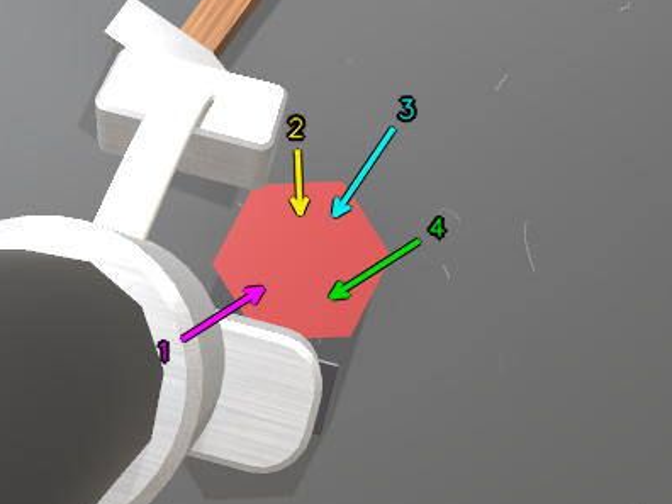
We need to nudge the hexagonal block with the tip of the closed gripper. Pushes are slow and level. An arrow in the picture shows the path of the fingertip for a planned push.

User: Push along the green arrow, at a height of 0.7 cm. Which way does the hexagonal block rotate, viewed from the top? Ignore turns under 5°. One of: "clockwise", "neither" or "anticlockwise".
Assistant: clockwise
